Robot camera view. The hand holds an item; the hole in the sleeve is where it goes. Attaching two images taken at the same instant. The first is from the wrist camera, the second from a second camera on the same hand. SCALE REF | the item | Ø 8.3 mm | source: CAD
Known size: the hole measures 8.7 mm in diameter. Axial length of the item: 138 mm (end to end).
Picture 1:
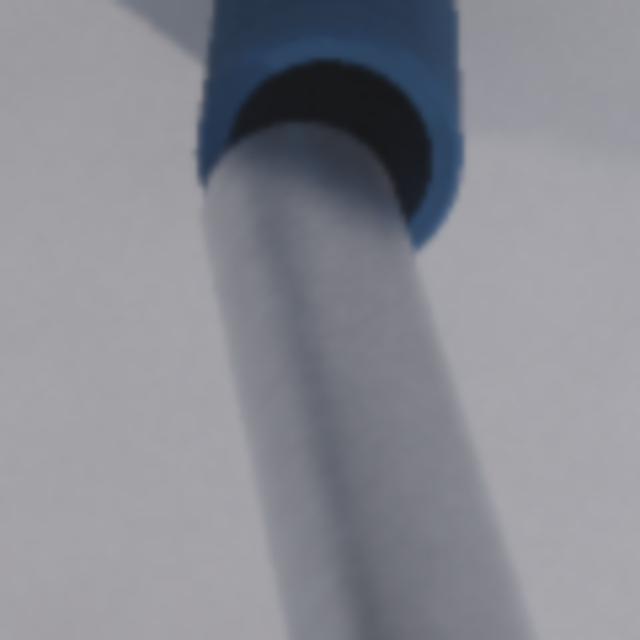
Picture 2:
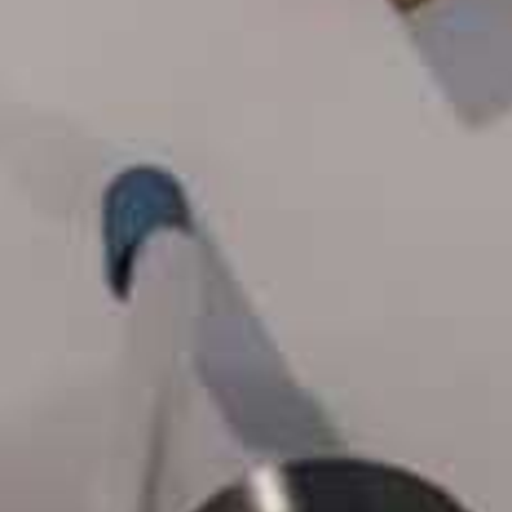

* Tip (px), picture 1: [299, 216]
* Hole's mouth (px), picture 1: [329, 159]
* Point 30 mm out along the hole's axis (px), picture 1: [317, 431]
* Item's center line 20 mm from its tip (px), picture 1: [349, 404]
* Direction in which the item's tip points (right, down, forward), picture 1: [-0.18, -0.50, 0.85]
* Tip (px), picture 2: [168, 260]
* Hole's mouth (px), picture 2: [150, 271]
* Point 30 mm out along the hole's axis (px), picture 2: [162, 389]
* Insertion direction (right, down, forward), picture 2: [-0.07, -0.40, 0.92]
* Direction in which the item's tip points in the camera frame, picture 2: [0.02, -0.33, 0.94]
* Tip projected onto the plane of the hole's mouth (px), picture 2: [167, 258]
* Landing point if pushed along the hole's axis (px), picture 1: [299, 211]

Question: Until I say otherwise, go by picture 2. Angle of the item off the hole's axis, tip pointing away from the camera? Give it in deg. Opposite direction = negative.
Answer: 4

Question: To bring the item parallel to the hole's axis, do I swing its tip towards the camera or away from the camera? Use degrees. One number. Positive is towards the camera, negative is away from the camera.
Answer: 4

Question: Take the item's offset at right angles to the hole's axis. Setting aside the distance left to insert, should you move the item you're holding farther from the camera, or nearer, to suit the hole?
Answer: Farther

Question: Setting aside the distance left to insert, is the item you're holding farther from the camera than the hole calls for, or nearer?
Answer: Nearer

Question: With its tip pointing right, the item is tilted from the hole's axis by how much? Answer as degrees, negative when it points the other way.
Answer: 5

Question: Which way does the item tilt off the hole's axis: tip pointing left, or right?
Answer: Right
